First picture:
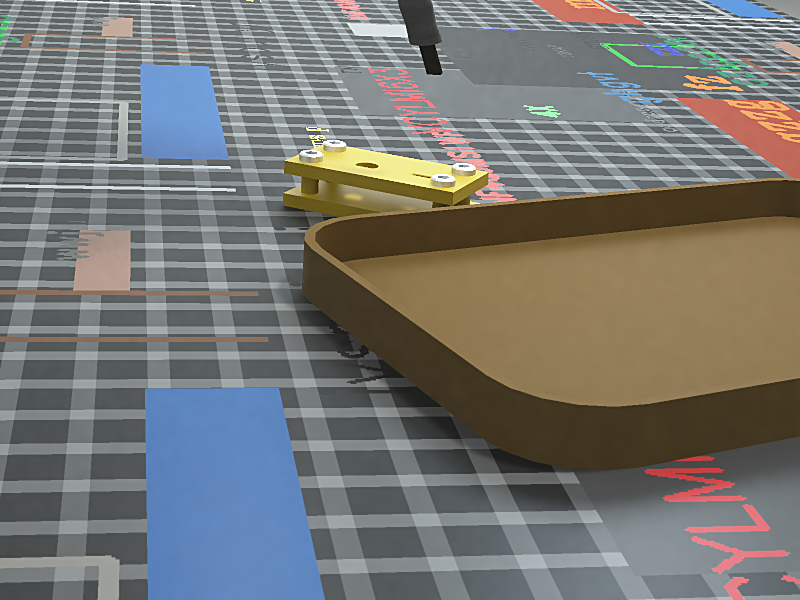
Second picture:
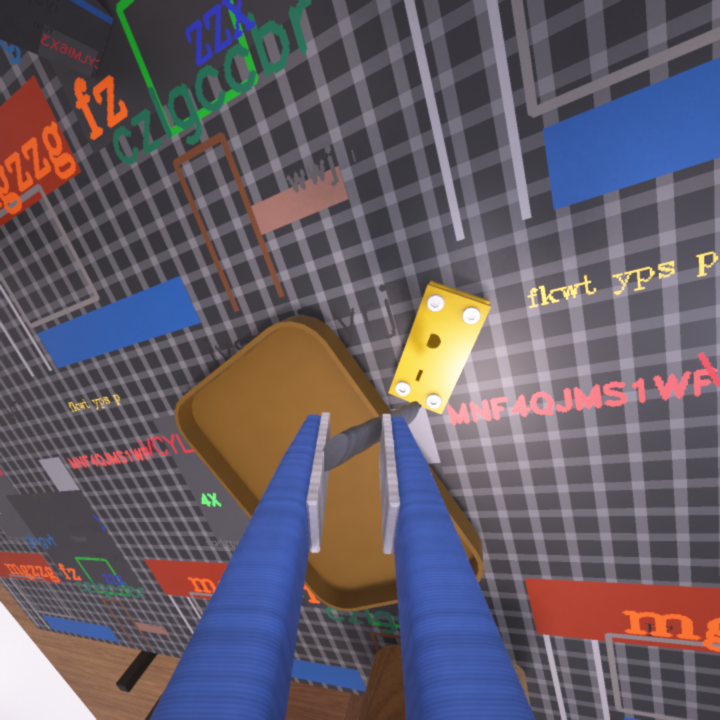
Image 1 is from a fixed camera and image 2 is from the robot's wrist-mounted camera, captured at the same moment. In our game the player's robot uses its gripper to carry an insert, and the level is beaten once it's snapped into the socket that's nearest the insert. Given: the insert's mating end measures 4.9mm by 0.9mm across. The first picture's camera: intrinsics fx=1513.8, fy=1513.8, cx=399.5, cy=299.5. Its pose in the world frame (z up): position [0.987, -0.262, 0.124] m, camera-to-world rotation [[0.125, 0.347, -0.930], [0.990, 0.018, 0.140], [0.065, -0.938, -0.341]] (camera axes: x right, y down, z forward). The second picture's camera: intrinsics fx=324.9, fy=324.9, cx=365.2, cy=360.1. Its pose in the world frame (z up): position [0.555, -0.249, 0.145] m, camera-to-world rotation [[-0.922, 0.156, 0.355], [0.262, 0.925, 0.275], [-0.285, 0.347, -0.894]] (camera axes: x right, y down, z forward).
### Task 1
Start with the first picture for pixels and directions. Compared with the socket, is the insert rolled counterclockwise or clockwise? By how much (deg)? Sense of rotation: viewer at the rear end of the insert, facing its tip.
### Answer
Clockwise, 13°

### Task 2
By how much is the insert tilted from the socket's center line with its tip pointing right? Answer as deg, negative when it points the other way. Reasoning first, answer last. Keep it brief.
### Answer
Tip at (434, 74)
20 mm back along its center line: (415, 5)
If it were straight, that would be at (440, 0)
The difference has a component of 24.2 px left
At about 3.73 px/mm, that's 24.2 / 3.73 = 6.5 mm
Its rear end leans asin(6.5 / 20) = 19° that way, so its tip points right
So: 19

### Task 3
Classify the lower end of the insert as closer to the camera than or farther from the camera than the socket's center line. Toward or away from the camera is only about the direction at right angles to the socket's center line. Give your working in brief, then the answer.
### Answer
The first picture: tip at (434, 74), socket at (421, 175)
The second picture: tip at (417, 409), socket at (419, 375)
Let g be the gap along the axis, d the offset away from the first picture's camera, and s the offset to the right in the first picture
s ≈ 1.6 mm
In the first picture it looks 27.9 mm out along the axis: 0.96 g + 0.26 d = 27.9
In the second picture it looks 3.5 mm across the axis (right is positive): 0.93 d + 0.36 s = 3.5
Solving: g = 28.2 mm, d = 3.1 mm
So: Farther

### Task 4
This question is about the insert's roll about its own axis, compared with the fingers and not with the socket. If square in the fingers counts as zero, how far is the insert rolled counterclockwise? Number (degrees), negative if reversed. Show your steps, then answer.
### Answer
Across its tip, its midline runs from (427, 74) to (442, 74)
Square in the fingers, that would run from (426, 76) to (443, 71)
So it's rolled about 35° clockwise
So: -35

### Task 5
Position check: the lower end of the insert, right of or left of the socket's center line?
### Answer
Right

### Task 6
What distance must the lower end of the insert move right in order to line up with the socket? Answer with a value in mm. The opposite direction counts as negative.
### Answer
-1.6

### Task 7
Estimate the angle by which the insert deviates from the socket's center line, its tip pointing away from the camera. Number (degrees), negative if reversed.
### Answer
9

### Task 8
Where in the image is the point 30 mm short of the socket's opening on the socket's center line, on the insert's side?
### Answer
(429, 68)

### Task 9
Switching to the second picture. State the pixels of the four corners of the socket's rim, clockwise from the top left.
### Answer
(419, 369), (422, 370), (418, 381), (415, 380)

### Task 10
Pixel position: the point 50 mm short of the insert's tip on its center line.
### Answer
(348, 444)

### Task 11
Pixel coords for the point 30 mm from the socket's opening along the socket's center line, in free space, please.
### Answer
(407, 408)

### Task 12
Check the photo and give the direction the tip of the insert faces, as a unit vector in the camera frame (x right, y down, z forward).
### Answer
[0.45, -0.02, 0.89]

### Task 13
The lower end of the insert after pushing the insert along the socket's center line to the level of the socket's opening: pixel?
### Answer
(426, 378)

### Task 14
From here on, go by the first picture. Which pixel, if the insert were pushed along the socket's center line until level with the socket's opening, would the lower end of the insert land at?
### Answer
(427, 173)
